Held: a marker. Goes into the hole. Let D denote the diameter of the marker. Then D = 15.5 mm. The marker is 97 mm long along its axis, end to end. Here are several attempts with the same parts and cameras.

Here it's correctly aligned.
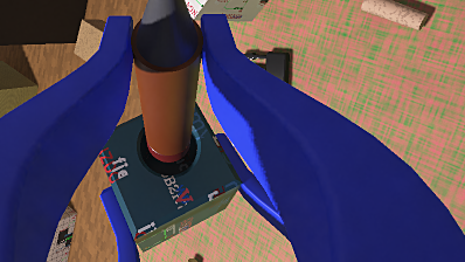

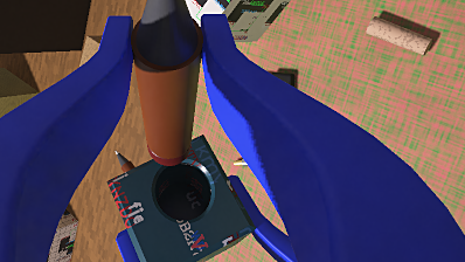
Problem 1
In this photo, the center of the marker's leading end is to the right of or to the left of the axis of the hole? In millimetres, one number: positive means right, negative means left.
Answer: -5.0
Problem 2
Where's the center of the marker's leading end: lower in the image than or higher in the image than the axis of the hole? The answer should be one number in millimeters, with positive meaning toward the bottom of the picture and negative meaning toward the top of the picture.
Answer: -12.2
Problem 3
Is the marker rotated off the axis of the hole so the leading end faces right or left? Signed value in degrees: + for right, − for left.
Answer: 0

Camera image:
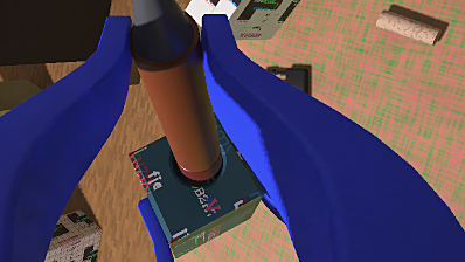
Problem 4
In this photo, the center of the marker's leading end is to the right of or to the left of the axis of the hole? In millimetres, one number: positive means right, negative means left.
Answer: 0.9
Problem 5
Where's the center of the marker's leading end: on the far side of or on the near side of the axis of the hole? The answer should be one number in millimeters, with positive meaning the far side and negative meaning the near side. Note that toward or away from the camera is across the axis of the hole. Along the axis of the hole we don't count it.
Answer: -8.5
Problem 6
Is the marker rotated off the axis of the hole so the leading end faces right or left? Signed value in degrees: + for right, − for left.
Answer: 6

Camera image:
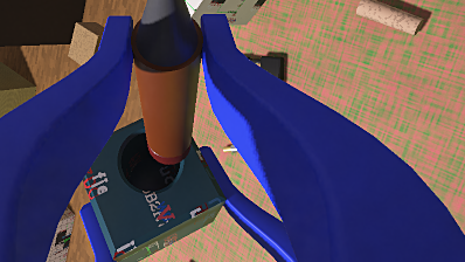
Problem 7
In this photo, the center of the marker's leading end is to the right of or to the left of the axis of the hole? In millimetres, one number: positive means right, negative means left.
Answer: 7.1
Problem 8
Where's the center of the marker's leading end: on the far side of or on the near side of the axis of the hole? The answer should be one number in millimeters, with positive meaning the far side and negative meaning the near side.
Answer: 4.8
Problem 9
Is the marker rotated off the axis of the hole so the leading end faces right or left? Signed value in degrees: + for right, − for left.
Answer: 0

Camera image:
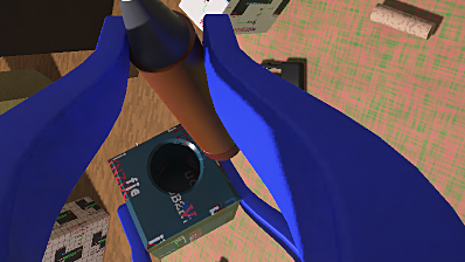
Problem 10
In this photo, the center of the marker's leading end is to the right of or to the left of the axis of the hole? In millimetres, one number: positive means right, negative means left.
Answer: 18.5
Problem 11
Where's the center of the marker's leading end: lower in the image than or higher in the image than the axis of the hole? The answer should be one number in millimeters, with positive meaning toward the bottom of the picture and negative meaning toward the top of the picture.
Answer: -0.9
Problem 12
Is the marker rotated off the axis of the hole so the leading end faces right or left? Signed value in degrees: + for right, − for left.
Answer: 12

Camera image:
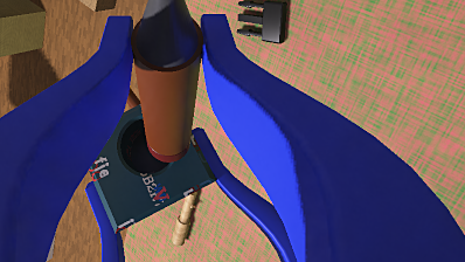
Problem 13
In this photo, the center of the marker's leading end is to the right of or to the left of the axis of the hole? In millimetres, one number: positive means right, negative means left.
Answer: 8.5
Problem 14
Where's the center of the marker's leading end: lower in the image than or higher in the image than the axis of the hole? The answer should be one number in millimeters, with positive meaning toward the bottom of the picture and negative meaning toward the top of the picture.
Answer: -0.1
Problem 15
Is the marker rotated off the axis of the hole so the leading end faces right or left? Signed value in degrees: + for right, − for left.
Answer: -2

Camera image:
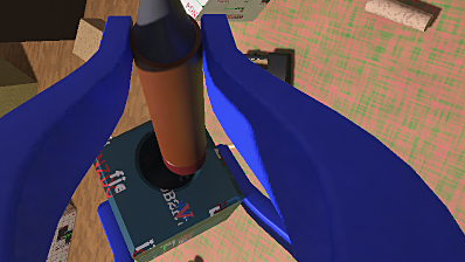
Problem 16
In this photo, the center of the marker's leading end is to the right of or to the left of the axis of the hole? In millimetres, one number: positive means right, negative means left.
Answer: 5.7
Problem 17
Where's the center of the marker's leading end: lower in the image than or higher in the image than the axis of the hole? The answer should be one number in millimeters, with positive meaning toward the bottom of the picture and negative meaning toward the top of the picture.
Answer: -1.0
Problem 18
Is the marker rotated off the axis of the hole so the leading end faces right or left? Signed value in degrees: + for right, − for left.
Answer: 5

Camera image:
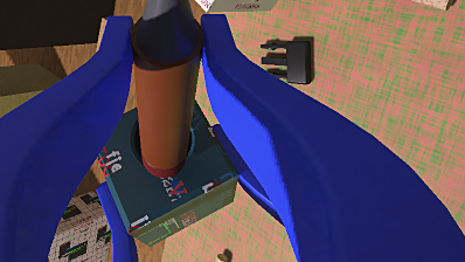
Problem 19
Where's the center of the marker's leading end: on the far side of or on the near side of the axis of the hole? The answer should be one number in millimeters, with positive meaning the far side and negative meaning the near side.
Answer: -7.0
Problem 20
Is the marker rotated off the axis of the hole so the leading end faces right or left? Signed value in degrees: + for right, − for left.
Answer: -8
